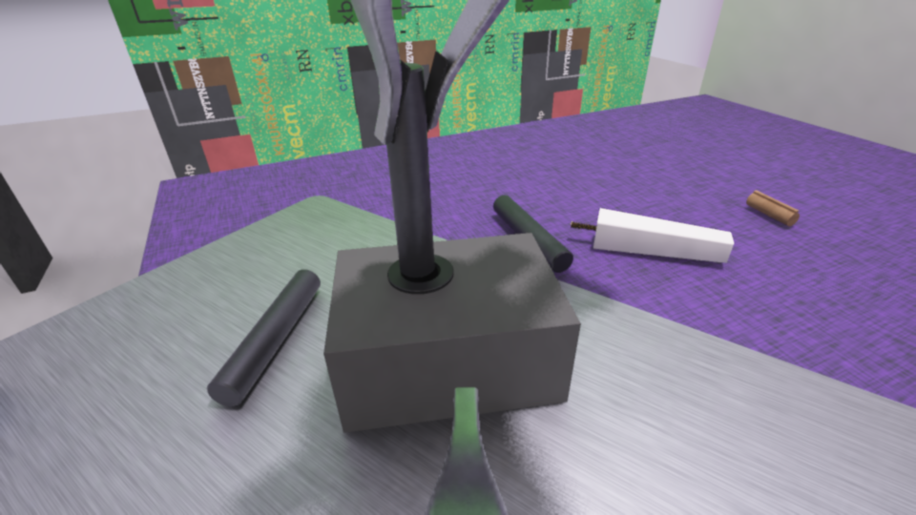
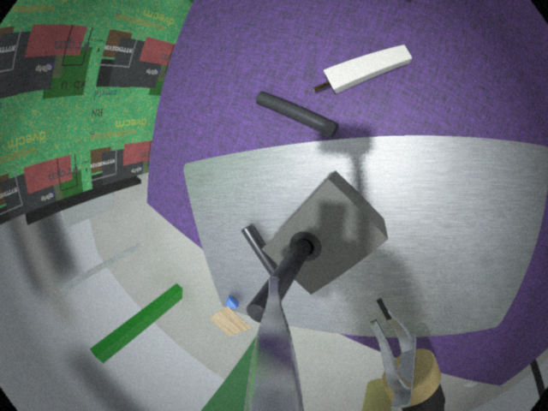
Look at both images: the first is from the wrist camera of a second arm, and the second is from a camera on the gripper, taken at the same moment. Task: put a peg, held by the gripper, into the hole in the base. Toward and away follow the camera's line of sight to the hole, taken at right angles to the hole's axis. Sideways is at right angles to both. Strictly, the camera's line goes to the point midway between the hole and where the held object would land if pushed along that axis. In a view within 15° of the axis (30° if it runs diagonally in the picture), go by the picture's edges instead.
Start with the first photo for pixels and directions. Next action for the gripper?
Move the peg 1.6 mm right and 2.1 mm toward the camera. Then guide it straight in.
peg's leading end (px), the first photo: (417, 268)
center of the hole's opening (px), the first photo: (420, 270)
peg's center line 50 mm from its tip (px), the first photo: (410, 181)
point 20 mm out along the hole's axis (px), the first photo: (418, 238)
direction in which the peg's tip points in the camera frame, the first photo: [0.01, 0.83, 0.55]
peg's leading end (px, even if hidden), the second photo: (302, 246)
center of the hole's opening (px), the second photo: (304, 247)
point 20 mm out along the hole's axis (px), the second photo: (299, 257)
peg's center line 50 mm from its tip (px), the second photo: (285, 274)
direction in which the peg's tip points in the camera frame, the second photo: [0.41, -0.30, 0.86]
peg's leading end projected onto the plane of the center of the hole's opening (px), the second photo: (302, 246)
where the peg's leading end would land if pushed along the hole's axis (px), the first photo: (417, 268)
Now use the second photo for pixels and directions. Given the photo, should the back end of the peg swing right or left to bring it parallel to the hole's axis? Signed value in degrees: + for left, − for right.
0
